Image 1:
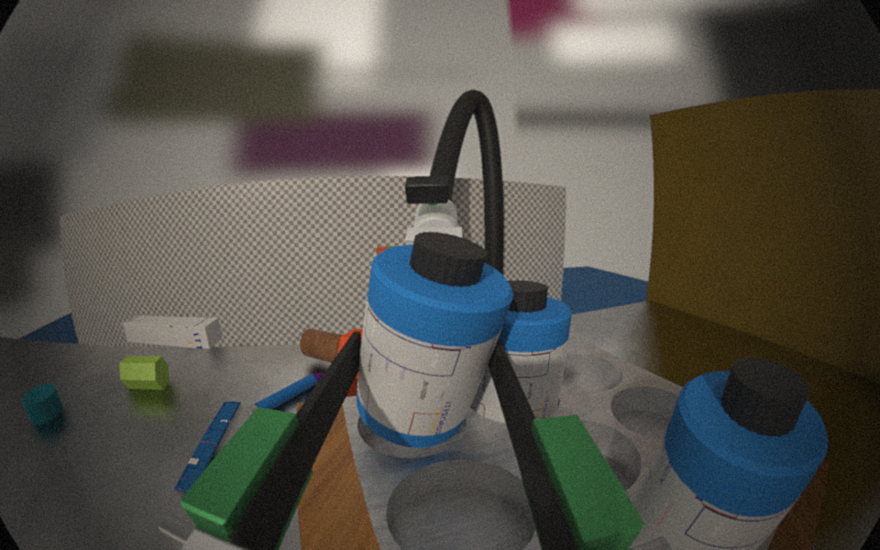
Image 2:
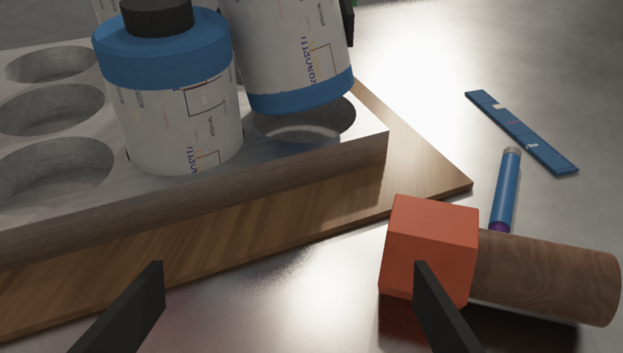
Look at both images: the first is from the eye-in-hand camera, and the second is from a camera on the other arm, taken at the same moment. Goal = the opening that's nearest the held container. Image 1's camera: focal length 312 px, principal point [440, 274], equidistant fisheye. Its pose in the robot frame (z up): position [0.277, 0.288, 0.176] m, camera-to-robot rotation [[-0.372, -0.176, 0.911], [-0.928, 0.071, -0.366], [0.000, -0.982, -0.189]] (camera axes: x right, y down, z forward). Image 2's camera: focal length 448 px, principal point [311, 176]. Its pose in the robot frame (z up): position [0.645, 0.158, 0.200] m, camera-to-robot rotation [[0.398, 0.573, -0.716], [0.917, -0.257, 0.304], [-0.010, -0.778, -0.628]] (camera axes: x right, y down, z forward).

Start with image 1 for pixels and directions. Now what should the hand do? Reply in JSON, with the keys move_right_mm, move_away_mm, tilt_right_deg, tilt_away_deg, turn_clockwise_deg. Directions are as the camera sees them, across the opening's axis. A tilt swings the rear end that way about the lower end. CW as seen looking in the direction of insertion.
{"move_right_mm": 0.0, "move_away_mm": -0.1, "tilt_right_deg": -11, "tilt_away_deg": 14, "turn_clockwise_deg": 0}
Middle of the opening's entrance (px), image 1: [411, 421]
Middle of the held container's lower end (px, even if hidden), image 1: [410, 405]
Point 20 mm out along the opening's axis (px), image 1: [410, 393]
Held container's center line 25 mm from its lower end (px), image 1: [418, 374]
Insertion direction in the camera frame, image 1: [0.00, 0.98, 0.19]
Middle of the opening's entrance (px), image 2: [303, 112]
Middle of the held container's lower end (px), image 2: [302, 95]
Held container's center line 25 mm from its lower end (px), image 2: [292, 54]
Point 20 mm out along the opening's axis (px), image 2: [302, 82]
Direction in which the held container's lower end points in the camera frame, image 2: [0.23, 0.87, 0.44]
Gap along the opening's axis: 12 mm
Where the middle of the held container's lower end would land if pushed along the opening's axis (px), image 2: [303, 112]
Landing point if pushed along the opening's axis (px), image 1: [411, 420]
